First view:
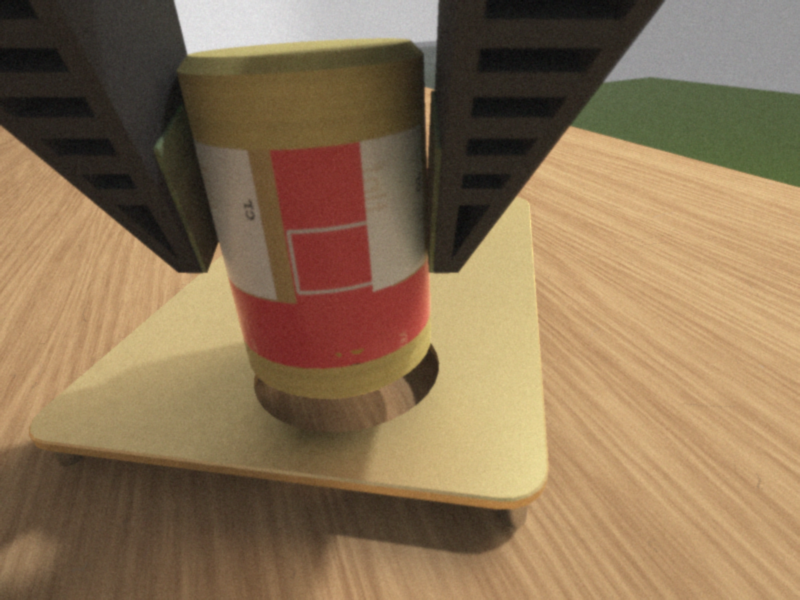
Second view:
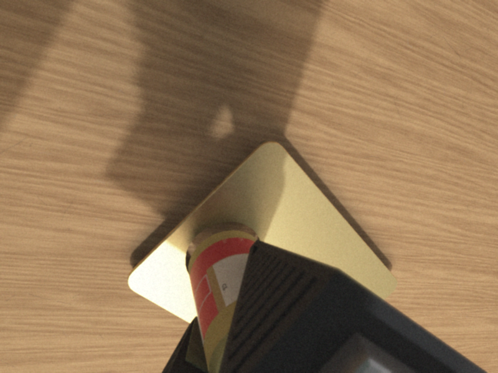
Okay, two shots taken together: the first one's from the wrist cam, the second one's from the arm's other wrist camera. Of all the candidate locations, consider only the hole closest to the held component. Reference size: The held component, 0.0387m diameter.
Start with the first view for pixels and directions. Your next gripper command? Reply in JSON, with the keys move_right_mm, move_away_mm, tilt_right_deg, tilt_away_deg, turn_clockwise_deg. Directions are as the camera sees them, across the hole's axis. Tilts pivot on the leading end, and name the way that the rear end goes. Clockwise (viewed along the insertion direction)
{"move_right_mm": 0.7, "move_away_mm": 1.0, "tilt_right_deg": 0, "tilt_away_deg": 0, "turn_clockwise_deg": 0}
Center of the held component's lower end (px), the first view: (341, 345)
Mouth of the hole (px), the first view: (347, 365)
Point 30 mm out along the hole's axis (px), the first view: (331, 242)
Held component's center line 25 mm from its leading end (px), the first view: (327, 238)
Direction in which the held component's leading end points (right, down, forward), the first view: [0.05, 0.87, 0.50]
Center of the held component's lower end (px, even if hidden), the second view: (226, 262)
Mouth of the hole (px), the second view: (224, 256)
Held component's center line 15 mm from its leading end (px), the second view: (233, 280)
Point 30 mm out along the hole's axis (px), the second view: (240, 295)
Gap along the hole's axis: 0.63 cm
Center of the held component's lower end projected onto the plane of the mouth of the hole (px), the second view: (223, 255)
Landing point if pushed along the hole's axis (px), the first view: (344, 368)

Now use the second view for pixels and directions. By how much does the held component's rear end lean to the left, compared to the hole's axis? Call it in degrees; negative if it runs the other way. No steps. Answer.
0
